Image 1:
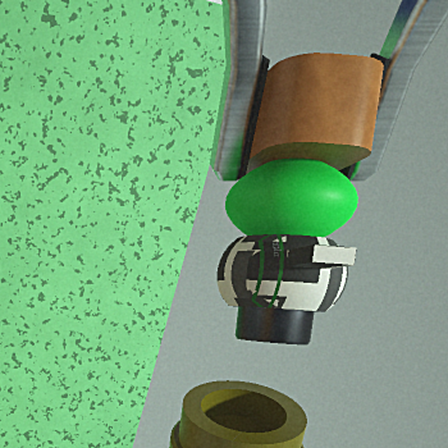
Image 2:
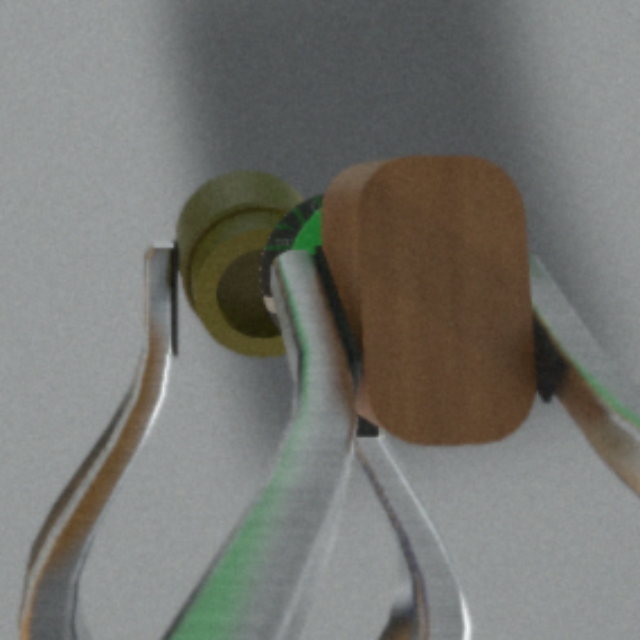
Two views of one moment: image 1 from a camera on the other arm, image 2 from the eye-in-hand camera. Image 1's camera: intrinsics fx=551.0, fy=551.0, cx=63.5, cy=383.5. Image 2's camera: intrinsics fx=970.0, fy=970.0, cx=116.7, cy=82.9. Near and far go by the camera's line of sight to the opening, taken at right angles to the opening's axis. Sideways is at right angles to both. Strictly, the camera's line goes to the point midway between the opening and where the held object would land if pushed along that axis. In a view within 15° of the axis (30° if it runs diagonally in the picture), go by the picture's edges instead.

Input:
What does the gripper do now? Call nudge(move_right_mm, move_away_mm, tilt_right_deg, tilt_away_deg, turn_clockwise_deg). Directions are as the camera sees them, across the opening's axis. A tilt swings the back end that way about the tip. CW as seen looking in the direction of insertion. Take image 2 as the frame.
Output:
nudge(-8.9, 5.2, -12, 18, 0)
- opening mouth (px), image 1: (243, 409)
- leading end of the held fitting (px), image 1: (271, 341)
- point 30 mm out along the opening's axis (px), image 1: (273, 246)
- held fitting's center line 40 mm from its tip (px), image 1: (299, 115)
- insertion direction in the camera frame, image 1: [0.00, 0.87, 0.49]
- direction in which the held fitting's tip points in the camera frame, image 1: [-0.07, 0.99, 0.15]
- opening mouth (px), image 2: (264, 294)
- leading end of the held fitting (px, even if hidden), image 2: (319, 271)
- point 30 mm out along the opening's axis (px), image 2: (301, 399)
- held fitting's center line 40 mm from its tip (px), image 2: (429, 294)
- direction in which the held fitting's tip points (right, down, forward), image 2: [-0.08, 0.13, 0.99]
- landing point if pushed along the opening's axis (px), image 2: (306, 244)
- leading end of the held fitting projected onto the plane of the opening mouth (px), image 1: (262, 387)
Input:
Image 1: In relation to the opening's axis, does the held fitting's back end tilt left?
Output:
yes
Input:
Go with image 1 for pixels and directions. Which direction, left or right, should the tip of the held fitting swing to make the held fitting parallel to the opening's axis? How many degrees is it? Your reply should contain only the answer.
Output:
left, 4 degrees
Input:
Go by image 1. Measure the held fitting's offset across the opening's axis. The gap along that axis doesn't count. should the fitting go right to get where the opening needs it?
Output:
no
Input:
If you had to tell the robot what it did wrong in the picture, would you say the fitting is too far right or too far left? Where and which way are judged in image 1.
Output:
I'd say it's too far right.
